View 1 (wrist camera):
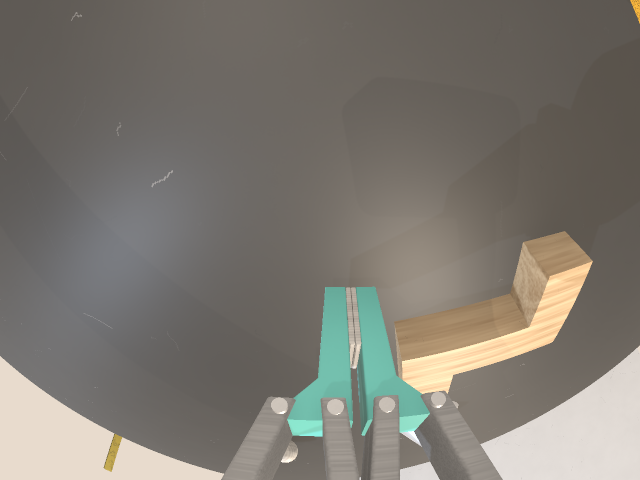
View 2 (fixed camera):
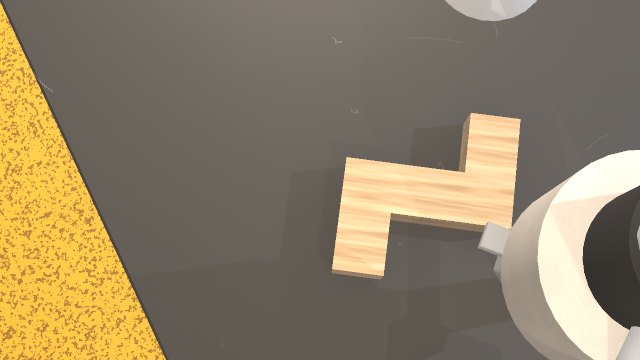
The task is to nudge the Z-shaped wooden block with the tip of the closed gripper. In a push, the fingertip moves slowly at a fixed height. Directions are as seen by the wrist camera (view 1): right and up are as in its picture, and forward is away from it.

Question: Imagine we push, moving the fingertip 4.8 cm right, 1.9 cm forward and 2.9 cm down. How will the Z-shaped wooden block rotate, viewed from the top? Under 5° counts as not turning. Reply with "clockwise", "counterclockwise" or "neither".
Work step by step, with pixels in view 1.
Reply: The push goes from (349, 301) to (434, 343).
In view 1, it goes mostly right.
The center of mass is at (483, 335).
The push's line passes below the center of mass.
Pushing right, below the center of mass, turns it counterclockwise.
Answer: counterclockwise

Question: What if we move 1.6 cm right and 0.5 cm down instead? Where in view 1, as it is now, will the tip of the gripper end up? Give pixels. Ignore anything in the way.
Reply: (387, 312)

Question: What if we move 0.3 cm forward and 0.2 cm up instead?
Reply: (348, 295)
